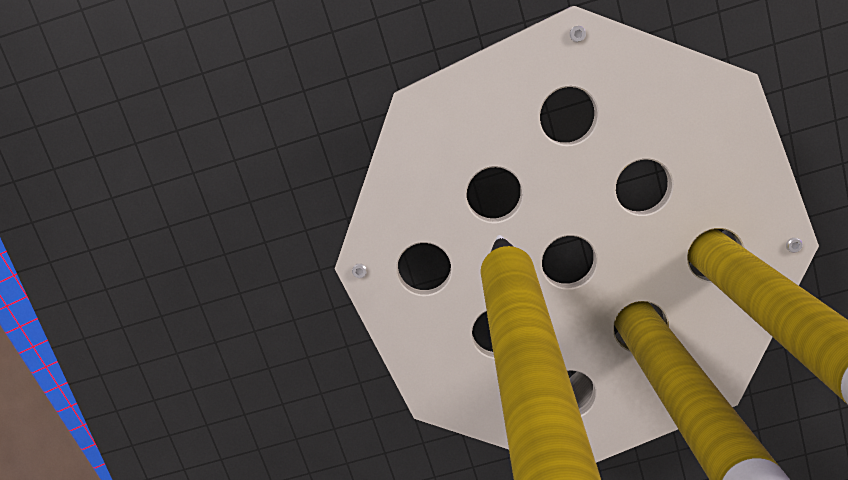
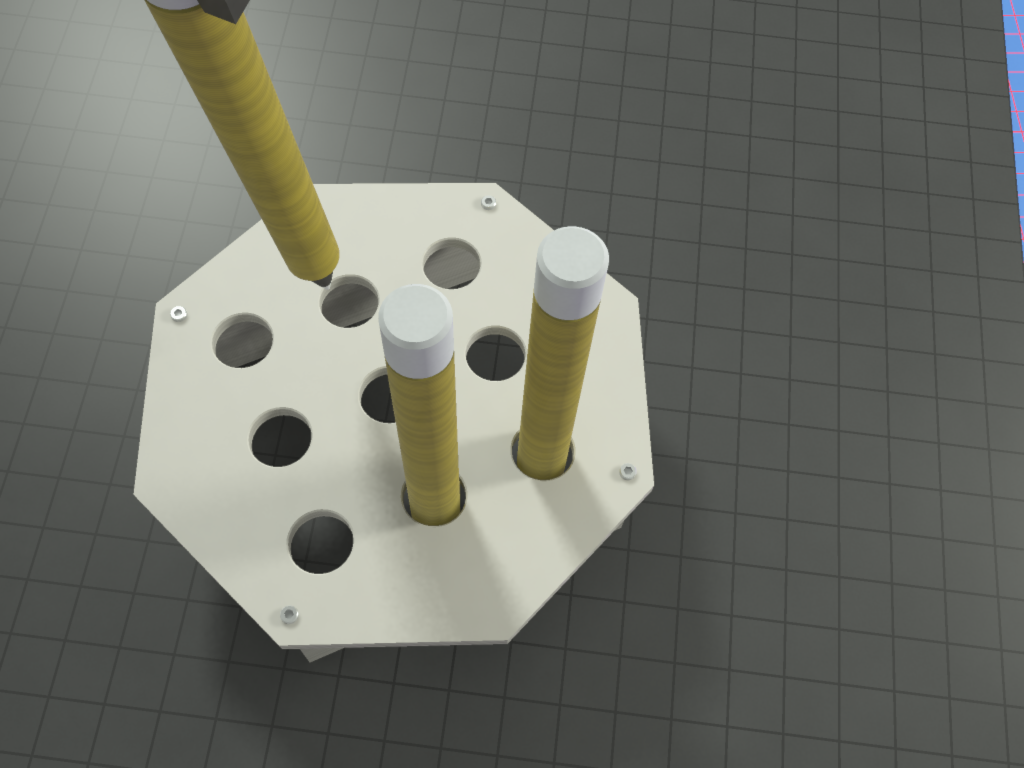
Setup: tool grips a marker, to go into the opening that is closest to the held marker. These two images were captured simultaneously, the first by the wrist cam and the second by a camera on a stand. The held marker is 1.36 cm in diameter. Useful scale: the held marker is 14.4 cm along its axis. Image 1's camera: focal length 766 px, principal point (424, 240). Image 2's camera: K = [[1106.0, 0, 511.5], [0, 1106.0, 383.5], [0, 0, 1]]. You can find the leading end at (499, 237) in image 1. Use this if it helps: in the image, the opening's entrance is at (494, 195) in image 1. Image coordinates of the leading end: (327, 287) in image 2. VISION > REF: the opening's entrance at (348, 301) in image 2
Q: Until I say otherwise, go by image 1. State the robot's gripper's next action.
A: Tilt the marker's rear end 8° toward the top of the picture, pivoting on its leading end. Shift the marker 7.8 mm toward the top of the picture. Then guide it straight in.
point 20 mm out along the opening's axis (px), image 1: (500, 209)
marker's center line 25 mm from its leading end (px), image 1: (508, 276)
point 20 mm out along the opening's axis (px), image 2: (341, 265)
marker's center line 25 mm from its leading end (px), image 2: (309, 249)
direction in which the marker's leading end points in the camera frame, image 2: [0.01, 0.29, 0.96]
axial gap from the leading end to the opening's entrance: 20.4 mm
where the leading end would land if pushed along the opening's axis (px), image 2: (336, 322)
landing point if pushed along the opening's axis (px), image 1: (493, 219)
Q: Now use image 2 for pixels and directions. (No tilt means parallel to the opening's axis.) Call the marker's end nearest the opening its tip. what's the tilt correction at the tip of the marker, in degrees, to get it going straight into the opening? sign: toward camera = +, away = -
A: +7°
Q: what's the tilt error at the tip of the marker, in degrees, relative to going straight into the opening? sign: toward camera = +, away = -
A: -7°
